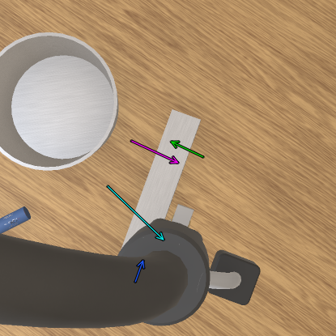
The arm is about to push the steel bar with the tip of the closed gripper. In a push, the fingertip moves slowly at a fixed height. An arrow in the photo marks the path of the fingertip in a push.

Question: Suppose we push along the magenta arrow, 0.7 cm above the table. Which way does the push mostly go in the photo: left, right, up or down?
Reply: right

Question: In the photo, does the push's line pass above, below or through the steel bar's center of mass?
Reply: Above it

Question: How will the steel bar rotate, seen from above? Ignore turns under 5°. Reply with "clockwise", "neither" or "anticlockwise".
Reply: clockwise
